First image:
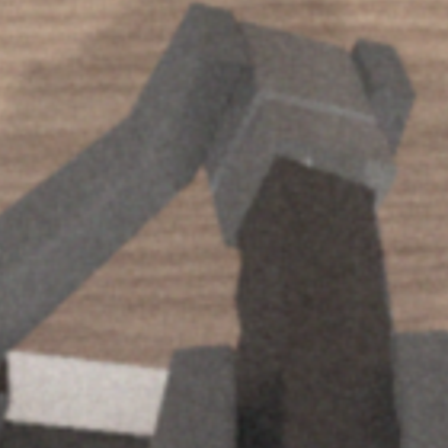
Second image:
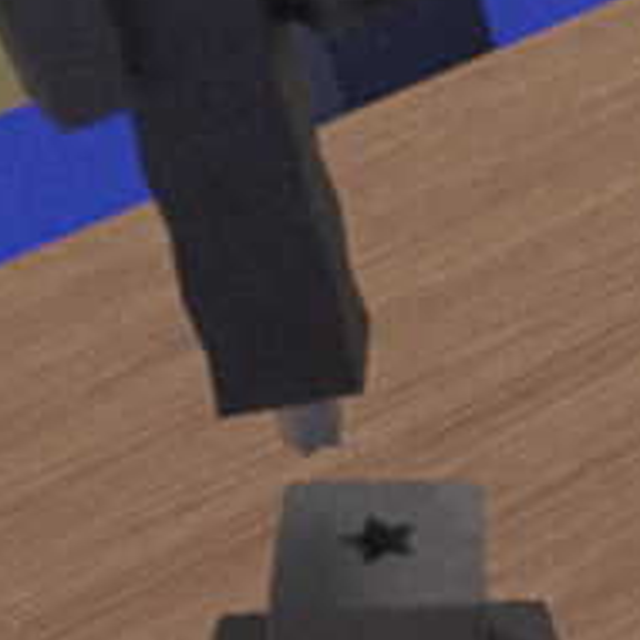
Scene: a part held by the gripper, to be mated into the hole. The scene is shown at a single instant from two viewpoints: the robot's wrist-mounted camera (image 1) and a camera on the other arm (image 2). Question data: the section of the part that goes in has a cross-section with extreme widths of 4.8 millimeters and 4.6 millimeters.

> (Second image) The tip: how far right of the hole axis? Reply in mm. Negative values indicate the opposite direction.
-4

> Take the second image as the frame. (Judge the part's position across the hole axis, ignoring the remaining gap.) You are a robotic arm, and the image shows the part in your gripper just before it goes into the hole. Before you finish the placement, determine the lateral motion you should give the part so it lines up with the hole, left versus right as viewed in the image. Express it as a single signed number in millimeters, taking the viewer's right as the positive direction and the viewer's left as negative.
+4 mm
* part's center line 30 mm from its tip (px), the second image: (211, 63)

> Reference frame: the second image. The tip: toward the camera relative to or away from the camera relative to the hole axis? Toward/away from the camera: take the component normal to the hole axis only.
away

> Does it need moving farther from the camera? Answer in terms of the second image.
No.

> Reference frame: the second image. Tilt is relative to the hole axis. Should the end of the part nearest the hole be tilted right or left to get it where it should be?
left

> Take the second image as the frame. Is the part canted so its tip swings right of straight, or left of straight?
Right
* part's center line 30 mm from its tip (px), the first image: (313, 380)
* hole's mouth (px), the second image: (380, 539)
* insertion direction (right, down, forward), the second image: [0.00, 0.92, 0.40]
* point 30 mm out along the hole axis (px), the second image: (369, 150)
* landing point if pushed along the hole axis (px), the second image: (319, 488)
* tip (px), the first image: (303, 175)
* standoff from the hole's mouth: 4 mm
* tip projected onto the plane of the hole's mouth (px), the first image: (294, 149)
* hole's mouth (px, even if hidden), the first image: (310, 206)
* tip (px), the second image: (316, 439)
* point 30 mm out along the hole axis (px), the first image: (382, 418)

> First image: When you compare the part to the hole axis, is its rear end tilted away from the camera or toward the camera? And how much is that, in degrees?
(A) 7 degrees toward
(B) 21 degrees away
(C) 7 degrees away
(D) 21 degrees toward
A

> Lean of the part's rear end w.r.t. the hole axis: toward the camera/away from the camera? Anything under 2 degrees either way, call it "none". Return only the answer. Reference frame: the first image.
toward
